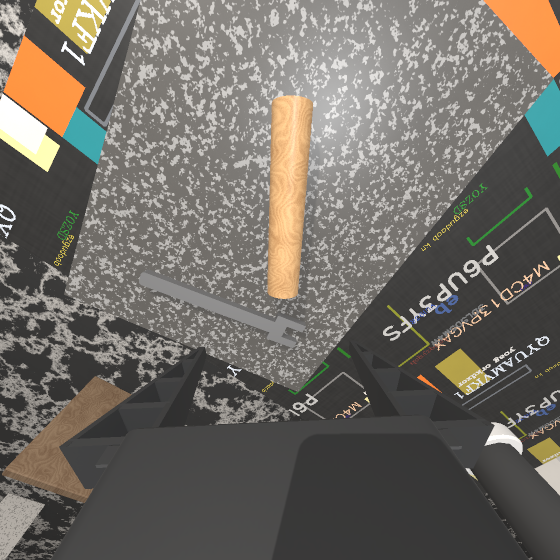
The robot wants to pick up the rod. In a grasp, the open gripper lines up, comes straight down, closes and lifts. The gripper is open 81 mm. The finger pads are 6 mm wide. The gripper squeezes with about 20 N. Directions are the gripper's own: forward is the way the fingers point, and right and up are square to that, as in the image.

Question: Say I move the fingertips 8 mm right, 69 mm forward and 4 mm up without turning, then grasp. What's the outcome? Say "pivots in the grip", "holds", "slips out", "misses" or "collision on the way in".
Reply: misses

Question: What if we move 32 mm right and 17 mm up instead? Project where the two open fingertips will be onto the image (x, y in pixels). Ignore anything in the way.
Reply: (261, 323) and (410, 317)

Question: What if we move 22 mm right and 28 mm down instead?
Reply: (248, 386) and (379, 380)

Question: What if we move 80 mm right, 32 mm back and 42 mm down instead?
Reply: (360, 455) and (517, 447)

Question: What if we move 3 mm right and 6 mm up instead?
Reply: (210, 342) and (356, 336)
